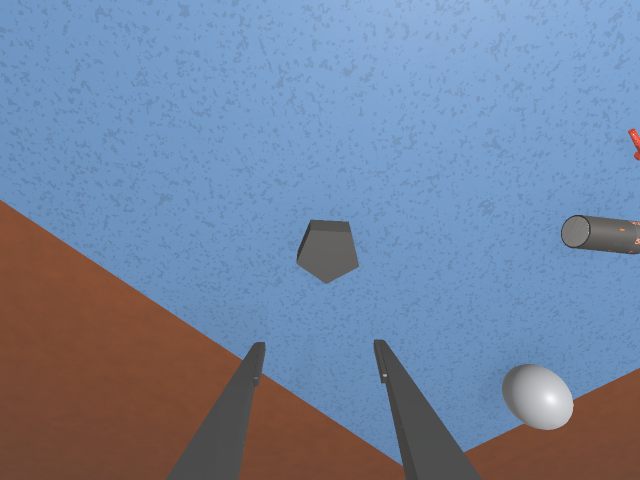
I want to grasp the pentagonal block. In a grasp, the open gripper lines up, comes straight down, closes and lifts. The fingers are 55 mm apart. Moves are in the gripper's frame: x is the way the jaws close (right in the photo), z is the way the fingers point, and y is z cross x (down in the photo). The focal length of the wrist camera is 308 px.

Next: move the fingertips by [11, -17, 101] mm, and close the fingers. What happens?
It's held firmly, and lifts cleanly.
